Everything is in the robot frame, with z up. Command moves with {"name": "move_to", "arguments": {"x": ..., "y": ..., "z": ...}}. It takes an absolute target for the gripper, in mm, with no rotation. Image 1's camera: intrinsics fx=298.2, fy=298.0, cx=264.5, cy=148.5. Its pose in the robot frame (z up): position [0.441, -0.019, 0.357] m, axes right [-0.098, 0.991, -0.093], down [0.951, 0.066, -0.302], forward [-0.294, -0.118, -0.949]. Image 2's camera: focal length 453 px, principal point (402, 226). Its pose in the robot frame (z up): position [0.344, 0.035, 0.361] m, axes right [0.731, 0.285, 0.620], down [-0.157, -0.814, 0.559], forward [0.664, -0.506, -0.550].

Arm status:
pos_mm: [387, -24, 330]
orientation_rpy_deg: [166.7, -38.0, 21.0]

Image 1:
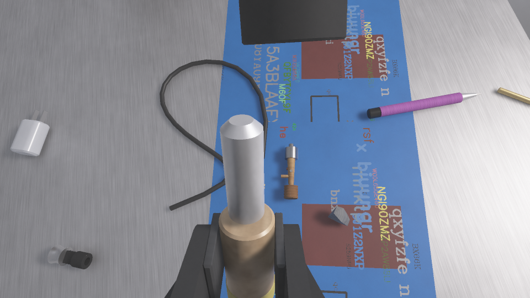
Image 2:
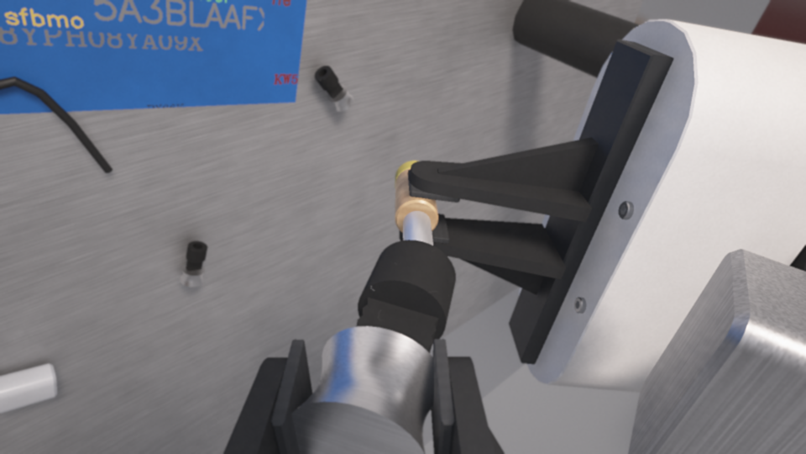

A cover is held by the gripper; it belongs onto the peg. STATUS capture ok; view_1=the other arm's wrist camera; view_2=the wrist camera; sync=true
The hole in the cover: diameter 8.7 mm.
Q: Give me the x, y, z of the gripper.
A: [387, -24, 330]

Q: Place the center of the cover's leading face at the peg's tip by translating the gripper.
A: {"name": "move_to", "arguments": {"x": 399, "y": -33, "z": 323}}

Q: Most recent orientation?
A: [166.7, -38.0, 21.0]

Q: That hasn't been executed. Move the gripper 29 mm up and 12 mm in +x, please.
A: {"name": "move_to", "arguments": {"x": 399, "y": -24, "z": 359}}
